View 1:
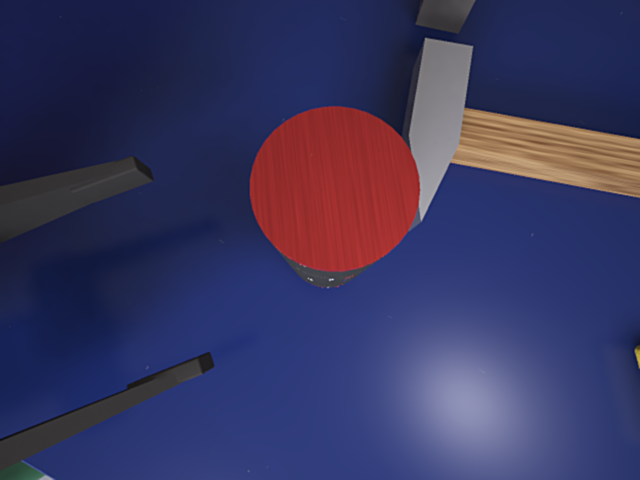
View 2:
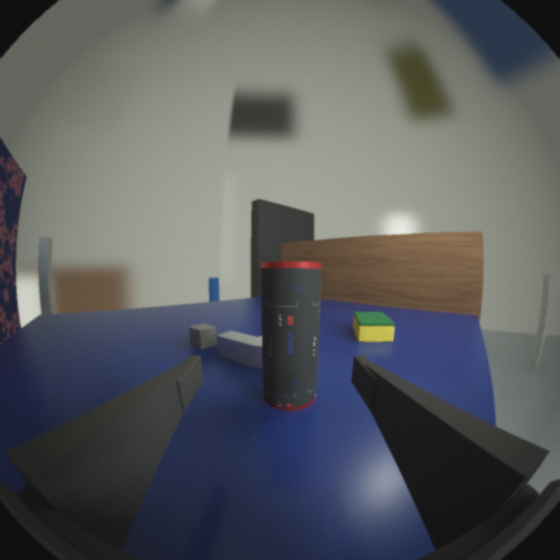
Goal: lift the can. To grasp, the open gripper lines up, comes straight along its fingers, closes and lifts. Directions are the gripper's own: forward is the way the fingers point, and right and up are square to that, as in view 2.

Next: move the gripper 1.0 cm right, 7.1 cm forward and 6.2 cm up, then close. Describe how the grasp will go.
It's held firmly, and lifts cleanly.

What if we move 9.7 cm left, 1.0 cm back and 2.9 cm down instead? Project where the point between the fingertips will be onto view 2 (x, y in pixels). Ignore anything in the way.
[137, 401]

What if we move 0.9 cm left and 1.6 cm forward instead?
[263, 361]

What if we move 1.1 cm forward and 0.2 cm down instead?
[277, 368]

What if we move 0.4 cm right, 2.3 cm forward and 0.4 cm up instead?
[282, 353]

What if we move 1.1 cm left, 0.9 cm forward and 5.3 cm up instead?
[258, 283]

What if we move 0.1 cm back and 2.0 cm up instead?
[277, 342]

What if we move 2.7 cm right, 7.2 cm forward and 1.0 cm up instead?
[307, 325]
